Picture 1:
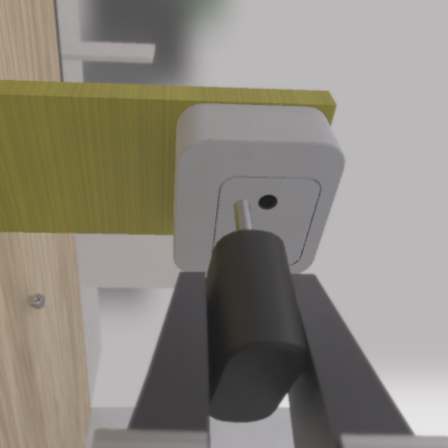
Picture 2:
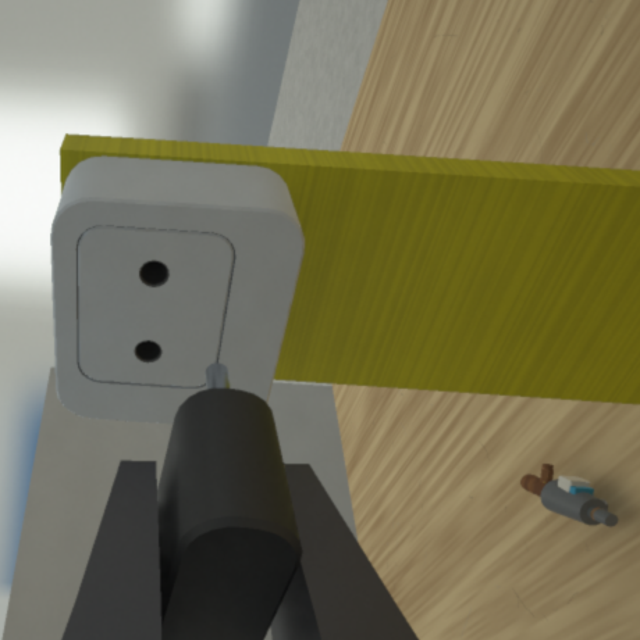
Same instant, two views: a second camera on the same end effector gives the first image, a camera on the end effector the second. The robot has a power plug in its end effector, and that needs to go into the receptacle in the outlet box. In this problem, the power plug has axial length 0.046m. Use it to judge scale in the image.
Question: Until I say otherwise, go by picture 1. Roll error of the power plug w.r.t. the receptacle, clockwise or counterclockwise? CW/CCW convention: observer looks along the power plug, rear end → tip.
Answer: clockwise
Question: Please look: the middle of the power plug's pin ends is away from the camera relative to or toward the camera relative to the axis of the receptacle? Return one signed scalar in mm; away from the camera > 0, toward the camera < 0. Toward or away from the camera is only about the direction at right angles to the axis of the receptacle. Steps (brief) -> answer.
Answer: Picture 1: tip at x=233, y=229, receptacle at x=263, y=225
Picture 2: tip at x=206, y=409, receptacle at x=150, y=314
Let g be the gap along the axis, d the offset away from picture 1's camera, and s the offset to the right in picture 1
s ≈ -8.7 mm
In picture 1 it looks -0.5 mm out along the axis: 0.69 g + 0.73 d + 0.03 s = -0.5
In picture 2 it looks 18.3 mm out along the axis: 0.55 g - 0.81 d + 0.2 s = 18.3
Solving: g = 15.0 mm, d = -14.5 mm
So: -14.5
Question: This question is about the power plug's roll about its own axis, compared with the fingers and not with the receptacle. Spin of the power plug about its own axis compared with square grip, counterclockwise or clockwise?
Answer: clockwise
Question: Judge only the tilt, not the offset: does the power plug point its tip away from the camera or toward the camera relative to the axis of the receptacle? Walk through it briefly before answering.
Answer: If it were straight, the power plug would be seen about 43° from end-on
It's seen about 47° from end-on
Its rear end leans 47 - 43 = 4° away from the camera, so its tip points toward the camera
So: toward
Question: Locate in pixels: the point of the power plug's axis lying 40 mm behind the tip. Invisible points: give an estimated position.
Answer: x=249, y=363
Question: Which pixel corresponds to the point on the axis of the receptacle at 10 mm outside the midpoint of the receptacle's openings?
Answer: x=267, y=247
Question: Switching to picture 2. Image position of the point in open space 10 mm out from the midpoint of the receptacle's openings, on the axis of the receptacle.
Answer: x=149, y=342
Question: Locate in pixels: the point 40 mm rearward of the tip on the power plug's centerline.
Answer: x=219, y=573
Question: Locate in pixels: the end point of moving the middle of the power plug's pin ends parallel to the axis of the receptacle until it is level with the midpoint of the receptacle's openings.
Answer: x=203, y=363
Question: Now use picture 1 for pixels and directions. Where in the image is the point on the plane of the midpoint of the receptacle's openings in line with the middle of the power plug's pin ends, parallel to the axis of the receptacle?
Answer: x=228, y=195
